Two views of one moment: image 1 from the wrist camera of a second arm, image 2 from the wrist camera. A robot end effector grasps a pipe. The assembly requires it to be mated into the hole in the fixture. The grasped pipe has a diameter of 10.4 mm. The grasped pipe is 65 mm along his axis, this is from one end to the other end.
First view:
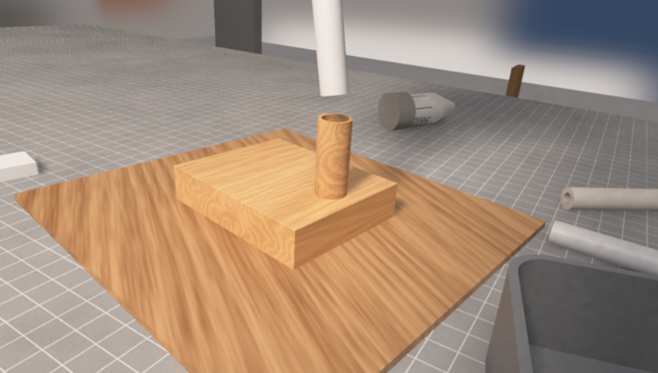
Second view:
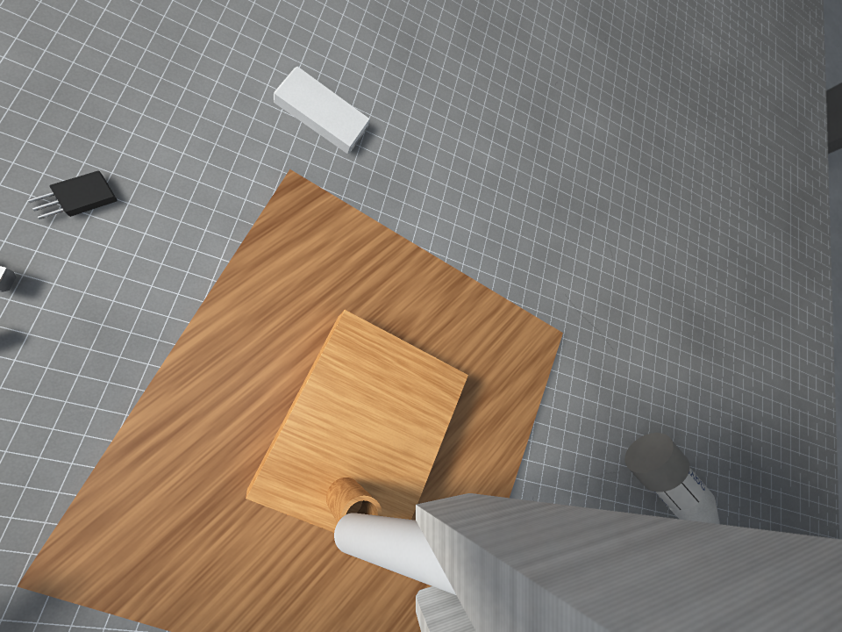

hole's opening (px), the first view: (335, 118)
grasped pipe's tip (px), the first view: (334, 94)
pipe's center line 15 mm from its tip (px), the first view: (331, 51)
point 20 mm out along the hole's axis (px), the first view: (338, 64)
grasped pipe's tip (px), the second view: (352, 533)
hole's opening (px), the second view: (361, 518)
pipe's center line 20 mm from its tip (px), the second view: (378, 539)
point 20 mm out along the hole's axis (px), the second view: (378, 539)
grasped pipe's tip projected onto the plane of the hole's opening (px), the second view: (345, 522)
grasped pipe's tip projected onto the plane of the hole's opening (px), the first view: (333, 121)
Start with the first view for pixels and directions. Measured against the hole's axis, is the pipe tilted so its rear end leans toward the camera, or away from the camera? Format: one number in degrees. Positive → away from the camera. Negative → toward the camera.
10.4
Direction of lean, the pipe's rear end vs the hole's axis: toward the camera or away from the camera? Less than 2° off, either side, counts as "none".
away
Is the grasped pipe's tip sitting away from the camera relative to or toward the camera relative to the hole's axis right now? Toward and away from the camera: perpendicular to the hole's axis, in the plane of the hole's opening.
toward
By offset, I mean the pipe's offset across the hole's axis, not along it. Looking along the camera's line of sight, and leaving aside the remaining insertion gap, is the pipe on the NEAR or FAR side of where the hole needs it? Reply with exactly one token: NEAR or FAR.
NEAR
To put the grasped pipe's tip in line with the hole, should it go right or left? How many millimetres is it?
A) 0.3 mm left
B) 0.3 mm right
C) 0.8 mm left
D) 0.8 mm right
D
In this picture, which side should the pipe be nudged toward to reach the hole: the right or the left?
It should be nudged toward the right.
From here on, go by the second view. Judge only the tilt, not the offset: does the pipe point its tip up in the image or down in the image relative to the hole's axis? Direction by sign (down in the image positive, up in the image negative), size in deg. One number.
10.9
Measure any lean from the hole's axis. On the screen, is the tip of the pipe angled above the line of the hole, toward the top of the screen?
No
